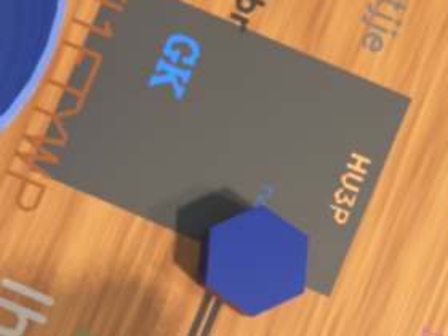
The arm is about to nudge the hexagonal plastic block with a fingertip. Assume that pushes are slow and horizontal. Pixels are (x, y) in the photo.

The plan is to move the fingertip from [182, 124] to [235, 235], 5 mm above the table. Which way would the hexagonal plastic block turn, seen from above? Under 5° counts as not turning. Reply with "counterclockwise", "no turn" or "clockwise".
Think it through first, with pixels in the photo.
In the photo, it goes mostly down.
The center of mass is at [251, 261].
The push's line passes through the center of mass.
Pushing down, through the center of mass, slides it with almost no turn.
Answer: no turn
